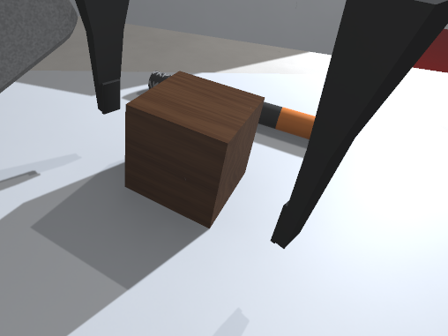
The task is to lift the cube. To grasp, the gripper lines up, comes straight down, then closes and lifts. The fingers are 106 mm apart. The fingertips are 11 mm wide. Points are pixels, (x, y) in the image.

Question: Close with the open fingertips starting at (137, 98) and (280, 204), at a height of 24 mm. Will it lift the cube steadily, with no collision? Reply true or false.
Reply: true
